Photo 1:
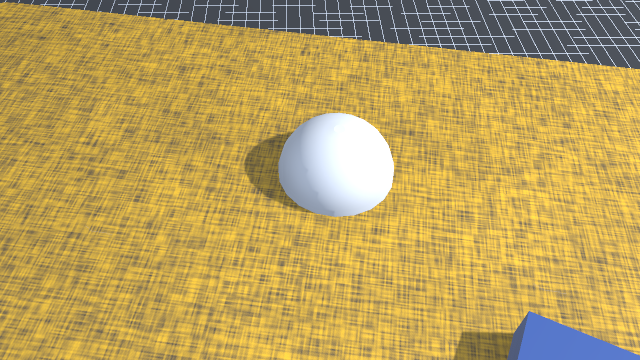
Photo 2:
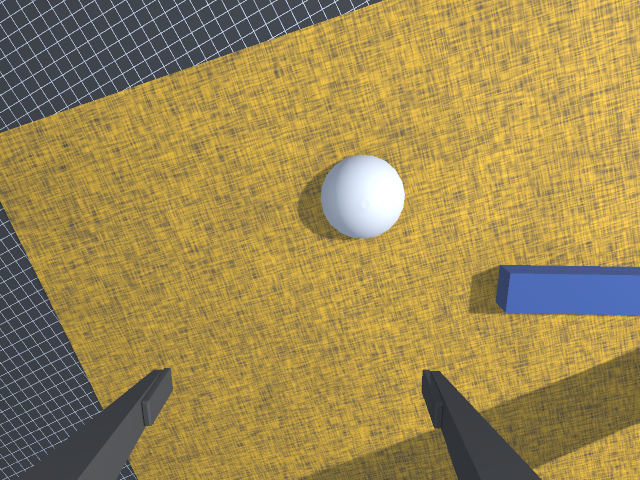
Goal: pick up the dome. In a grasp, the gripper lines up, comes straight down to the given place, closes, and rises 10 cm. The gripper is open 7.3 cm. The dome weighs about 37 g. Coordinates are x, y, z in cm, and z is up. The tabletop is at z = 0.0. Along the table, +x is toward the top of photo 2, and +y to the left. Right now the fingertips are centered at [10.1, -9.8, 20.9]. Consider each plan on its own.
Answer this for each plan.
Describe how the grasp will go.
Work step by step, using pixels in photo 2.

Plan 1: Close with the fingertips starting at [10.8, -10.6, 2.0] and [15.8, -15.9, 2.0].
Open fingertips: [326, 221] and [405, 149]
Their height above the table: 2.0 cm
Way in: clear.
The fingers overlap it by 1.1 cm from their tips.
They meet a corner or a slope.
That's too steep for friction to hold.
Answer: It slips out of the fingers as they lift.

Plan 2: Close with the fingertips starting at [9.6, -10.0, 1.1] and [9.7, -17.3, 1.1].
Open fingertips: [318, 234] and [418, 234]
Their height above the table: 1.1 cm
Way in: clear.
The fingers overlap it by 1.0 cm from their tips.
They meet a corner or a slope.
That's too steep for friction to hold.
Answer: It slips out as the fingers close.
